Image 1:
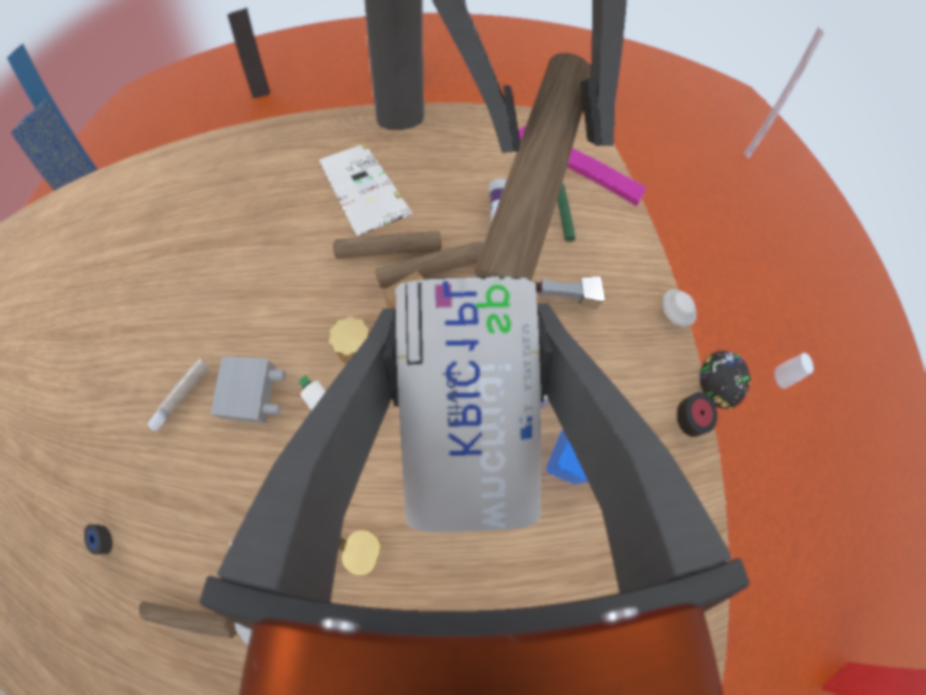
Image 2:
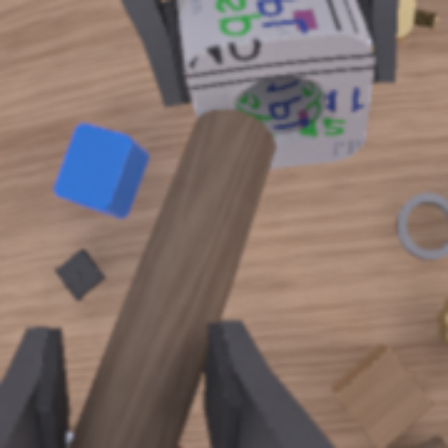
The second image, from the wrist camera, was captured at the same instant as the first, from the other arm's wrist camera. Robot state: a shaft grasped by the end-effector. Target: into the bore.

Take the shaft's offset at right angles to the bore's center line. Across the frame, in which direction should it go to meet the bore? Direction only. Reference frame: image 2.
right

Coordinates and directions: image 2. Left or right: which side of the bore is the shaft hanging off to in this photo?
left

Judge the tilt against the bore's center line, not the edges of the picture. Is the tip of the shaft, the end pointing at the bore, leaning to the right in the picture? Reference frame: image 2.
Yes
